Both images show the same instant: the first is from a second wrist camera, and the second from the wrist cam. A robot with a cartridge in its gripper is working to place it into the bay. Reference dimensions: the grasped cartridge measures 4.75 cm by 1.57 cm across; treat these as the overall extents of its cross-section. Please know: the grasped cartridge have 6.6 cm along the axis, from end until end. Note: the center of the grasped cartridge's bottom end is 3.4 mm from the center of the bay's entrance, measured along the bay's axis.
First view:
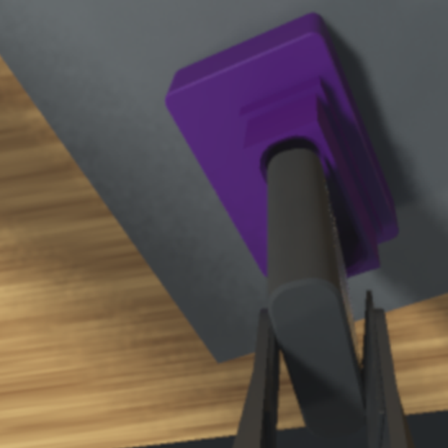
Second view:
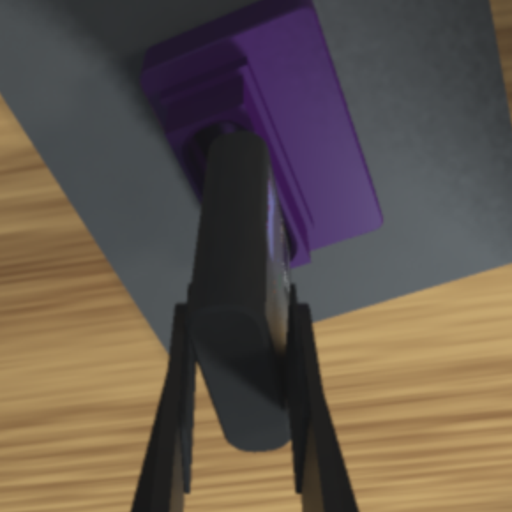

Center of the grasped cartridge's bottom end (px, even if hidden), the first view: [308, 221]
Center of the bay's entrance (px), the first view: [316, 212]
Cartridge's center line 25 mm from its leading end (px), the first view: [312, 267]
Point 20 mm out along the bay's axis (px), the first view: [316, 250]
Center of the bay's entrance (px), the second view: [242, 202]
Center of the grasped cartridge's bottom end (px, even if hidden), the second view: [251, 205]
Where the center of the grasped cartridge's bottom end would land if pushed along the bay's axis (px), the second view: [251, 199]
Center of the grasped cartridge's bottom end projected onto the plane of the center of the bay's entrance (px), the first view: [308, 215]
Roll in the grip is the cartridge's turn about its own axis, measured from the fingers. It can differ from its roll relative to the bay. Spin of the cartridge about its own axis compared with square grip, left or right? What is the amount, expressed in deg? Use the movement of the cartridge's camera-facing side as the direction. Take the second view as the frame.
Left, 12°
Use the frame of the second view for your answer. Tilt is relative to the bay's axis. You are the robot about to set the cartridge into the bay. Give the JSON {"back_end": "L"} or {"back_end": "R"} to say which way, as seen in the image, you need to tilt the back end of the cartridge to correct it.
{"back_end": "R"}
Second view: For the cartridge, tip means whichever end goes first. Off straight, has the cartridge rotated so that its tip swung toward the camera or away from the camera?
Toward the camera
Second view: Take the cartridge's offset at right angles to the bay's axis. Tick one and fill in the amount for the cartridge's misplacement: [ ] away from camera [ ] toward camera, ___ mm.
Toward camera, 1 mm
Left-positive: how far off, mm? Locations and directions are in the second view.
-2 mm
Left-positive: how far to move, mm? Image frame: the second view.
2 mm
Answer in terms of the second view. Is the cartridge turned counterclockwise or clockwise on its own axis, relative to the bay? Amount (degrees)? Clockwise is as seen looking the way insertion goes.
Clockwise, 10°
